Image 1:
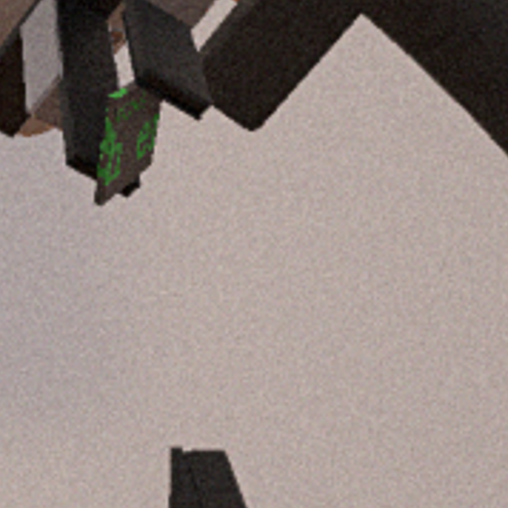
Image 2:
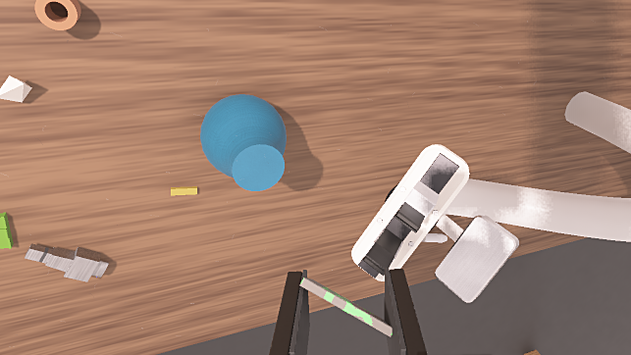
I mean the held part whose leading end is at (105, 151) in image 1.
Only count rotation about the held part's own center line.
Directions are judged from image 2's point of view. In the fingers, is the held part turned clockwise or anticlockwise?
clockwise
